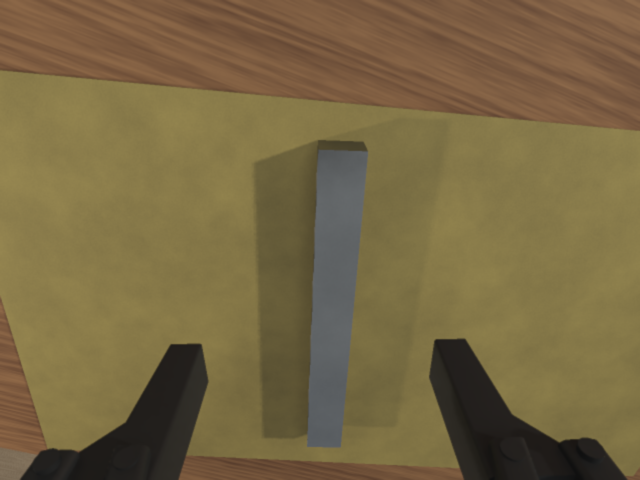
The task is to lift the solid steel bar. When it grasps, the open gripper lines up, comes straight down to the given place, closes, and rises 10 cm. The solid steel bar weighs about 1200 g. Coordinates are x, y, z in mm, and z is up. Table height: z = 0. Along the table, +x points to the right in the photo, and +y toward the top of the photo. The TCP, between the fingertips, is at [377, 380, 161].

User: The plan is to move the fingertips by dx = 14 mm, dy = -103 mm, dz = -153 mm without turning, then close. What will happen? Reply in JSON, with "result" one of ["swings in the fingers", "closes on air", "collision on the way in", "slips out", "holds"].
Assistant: {"result": "holds"}

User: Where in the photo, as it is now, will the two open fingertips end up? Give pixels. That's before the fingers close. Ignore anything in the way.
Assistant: [292, 318] and [379, 317]
